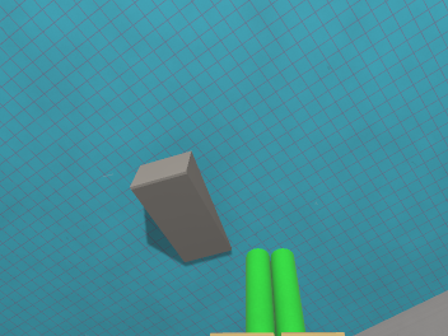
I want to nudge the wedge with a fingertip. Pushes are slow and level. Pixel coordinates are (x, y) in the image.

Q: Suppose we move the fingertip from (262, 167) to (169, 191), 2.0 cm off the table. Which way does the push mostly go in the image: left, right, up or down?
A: left

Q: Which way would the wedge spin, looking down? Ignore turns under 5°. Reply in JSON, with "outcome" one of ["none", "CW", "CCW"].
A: {"outcome": "CCW"}
